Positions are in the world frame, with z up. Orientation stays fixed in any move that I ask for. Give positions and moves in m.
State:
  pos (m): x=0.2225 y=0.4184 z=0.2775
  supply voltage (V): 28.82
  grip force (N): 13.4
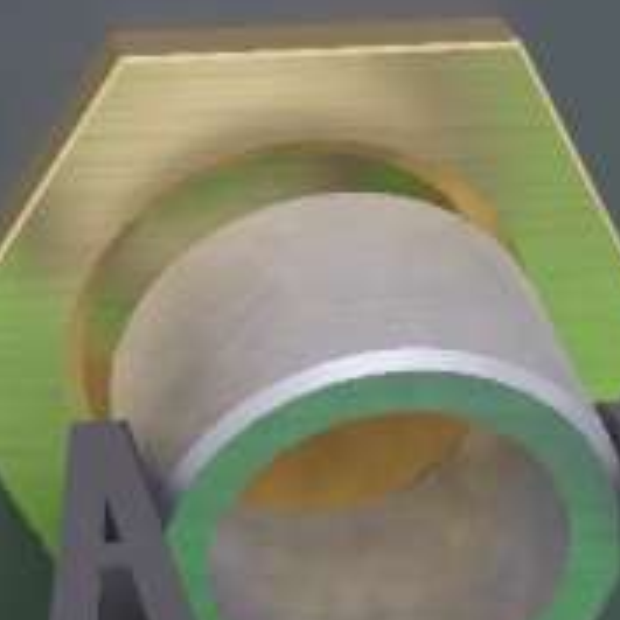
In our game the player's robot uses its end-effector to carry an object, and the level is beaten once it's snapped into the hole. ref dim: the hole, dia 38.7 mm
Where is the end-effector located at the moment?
x=0.2225 y=0.4184 z=0.2775
